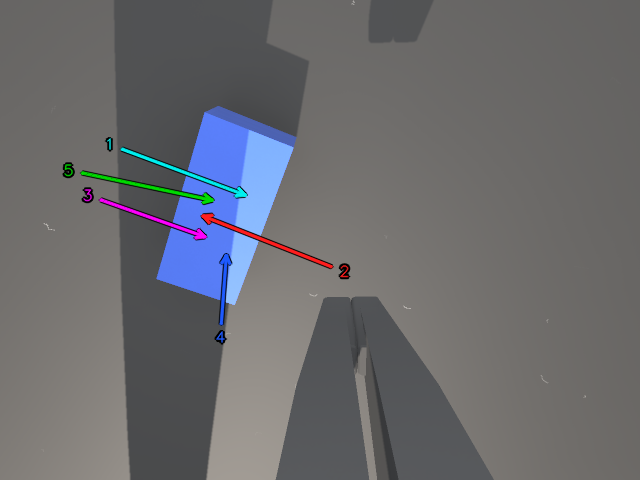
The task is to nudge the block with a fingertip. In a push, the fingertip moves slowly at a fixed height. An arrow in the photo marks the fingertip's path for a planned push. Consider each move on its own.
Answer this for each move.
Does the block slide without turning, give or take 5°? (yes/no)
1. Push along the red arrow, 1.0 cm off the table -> no
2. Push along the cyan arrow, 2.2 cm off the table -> no
